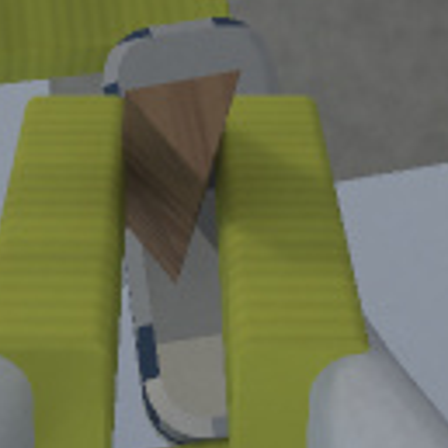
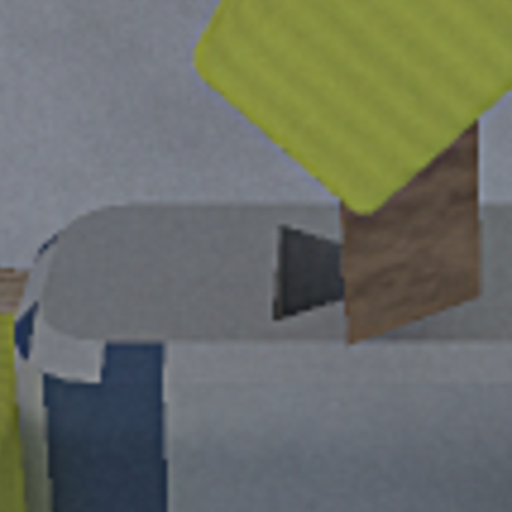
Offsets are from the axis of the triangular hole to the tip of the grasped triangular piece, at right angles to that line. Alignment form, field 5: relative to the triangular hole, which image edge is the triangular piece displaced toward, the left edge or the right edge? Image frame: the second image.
Right edge

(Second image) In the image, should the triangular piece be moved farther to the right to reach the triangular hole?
No

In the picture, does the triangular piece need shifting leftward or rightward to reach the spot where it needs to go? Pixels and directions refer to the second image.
It needs shifting leftward.

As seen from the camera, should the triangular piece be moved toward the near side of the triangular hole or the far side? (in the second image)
far

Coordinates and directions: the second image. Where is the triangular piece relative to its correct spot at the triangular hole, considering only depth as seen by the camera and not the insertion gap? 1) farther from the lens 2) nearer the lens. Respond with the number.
2
